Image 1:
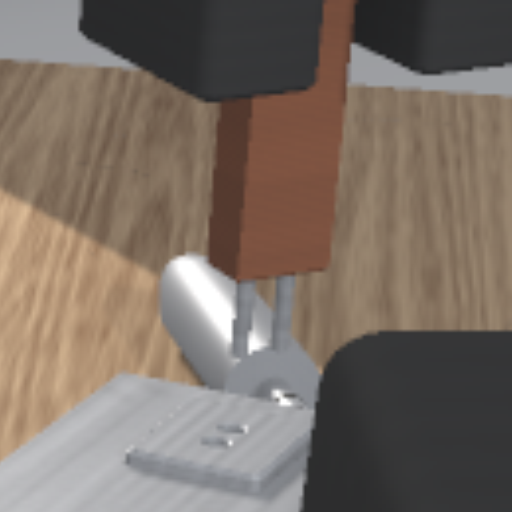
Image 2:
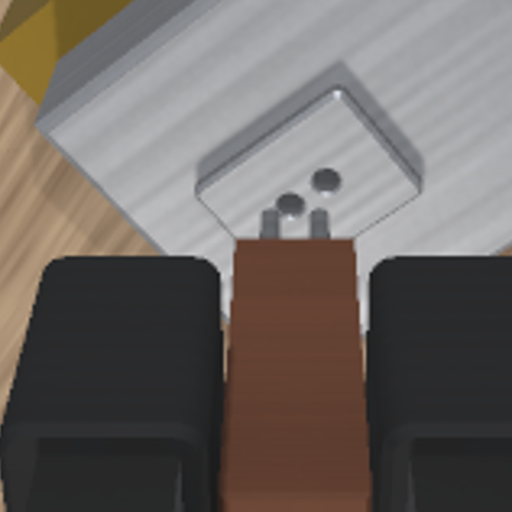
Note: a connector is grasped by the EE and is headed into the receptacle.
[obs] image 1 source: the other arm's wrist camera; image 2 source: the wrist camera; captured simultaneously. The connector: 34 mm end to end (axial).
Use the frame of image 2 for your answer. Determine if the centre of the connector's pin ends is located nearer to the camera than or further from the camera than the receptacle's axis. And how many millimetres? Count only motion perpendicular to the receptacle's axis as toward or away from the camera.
nearer, 2.4 mm
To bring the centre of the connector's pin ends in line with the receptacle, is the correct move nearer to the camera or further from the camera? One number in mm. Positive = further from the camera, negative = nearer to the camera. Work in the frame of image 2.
2.4
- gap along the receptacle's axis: 7.6 mm
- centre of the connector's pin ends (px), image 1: (259, 351)
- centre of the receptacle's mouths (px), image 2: (308, 193)
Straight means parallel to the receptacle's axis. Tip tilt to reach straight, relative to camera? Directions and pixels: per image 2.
2° toward the camera.
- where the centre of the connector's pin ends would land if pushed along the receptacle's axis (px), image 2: (298, 165)
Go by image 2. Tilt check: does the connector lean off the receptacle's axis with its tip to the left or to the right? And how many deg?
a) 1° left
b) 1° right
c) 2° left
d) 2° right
c
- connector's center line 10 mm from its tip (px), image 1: (270, 228)
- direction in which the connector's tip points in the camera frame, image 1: [0.00, 0.90, 0.43]
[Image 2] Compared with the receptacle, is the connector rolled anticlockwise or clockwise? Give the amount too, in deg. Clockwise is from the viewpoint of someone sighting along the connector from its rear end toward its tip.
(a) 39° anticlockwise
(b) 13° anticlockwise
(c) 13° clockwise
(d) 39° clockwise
d
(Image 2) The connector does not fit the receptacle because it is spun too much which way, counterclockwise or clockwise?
clockwise
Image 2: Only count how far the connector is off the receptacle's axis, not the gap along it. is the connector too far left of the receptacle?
yes
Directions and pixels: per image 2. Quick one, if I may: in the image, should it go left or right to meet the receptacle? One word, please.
right
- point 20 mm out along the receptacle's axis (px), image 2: (300, 345)
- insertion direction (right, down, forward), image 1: [-0.02, 0.92, 0.39]
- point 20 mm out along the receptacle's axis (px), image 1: (249, 187)
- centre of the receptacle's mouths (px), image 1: (224, 435)
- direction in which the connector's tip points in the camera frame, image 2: [0.00, -0.56, 0.83]
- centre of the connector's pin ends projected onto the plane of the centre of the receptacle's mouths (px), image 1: (249, 444)
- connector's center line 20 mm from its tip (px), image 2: (294, 376)
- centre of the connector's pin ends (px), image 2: (294, 216)
